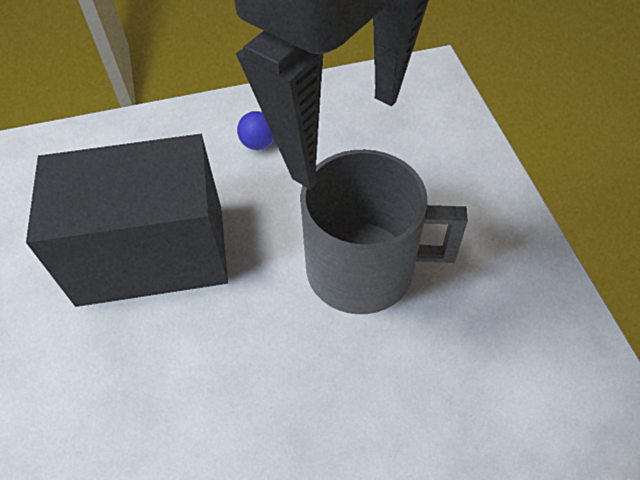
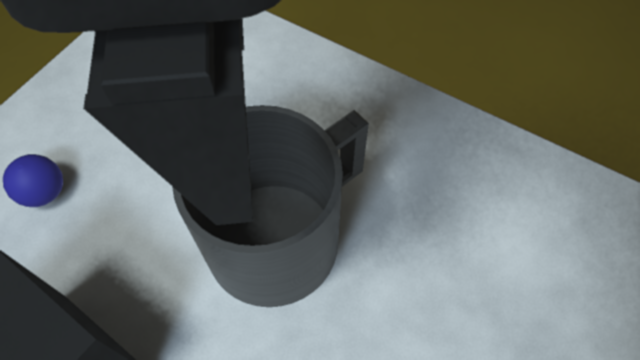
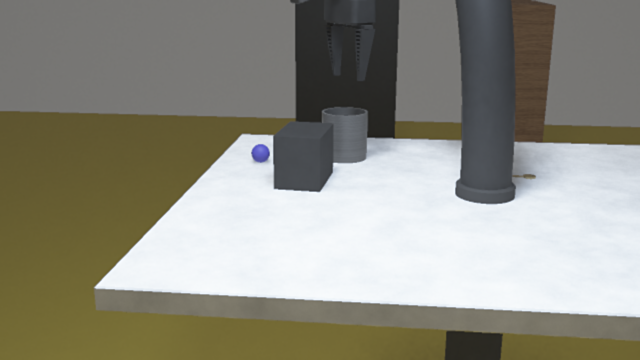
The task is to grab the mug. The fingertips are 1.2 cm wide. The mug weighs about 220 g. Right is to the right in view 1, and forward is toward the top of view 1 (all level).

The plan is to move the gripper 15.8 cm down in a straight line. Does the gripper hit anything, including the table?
Yes.
